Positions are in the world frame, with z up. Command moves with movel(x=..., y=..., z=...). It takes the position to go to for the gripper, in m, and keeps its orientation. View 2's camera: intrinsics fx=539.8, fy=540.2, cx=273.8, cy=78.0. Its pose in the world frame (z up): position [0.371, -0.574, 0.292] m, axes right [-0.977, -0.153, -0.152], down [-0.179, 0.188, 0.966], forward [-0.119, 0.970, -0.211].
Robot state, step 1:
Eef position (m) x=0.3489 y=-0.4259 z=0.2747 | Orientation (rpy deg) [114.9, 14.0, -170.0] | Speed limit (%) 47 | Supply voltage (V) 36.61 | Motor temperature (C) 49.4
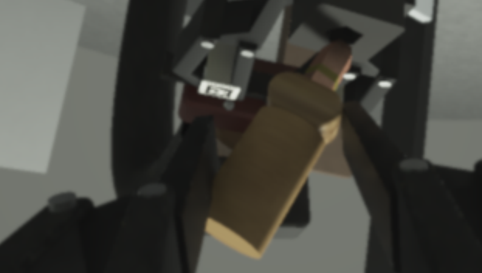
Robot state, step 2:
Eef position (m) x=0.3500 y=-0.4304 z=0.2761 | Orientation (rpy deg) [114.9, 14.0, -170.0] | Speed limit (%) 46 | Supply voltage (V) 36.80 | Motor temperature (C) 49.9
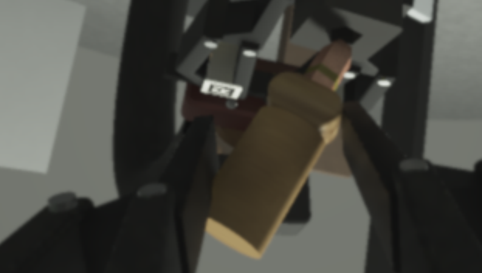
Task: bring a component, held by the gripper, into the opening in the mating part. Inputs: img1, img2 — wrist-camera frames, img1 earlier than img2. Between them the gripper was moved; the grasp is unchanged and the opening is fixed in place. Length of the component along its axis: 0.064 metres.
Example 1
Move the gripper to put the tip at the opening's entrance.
movel(x=0.3499, y=-0.4296, z=0.2723)
